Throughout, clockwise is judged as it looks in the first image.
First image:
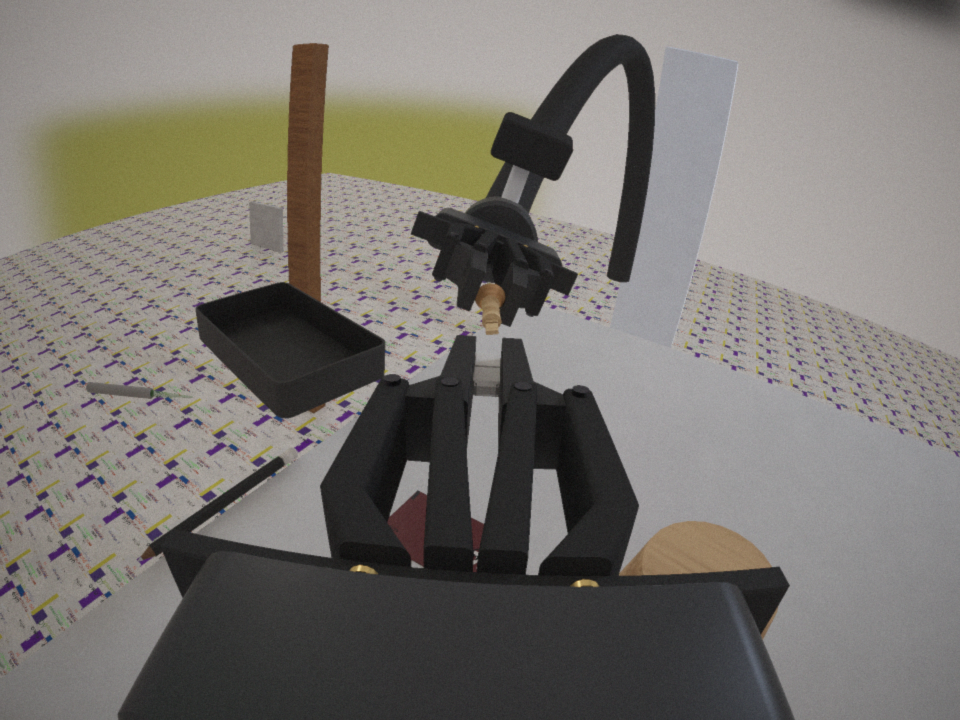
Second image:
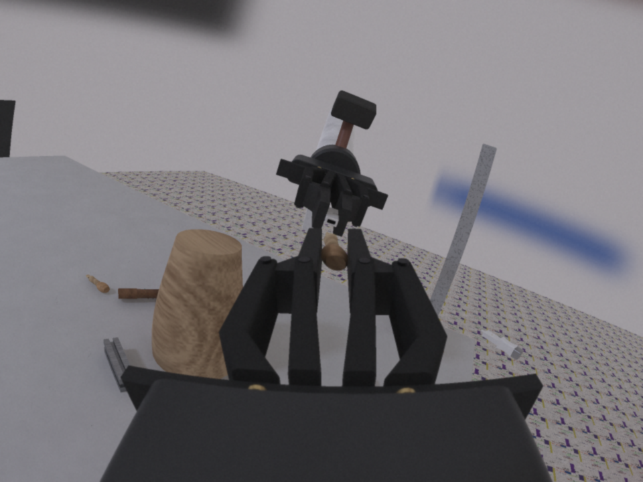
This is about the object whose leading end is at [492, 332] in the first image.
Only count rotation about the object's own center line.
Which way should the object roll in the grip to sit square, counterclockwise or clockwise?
Clockwise
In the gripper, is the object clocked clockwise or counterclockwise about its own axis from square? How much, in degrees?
26.0° counterclockwise
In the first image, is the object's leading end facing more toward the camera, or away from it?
Toward
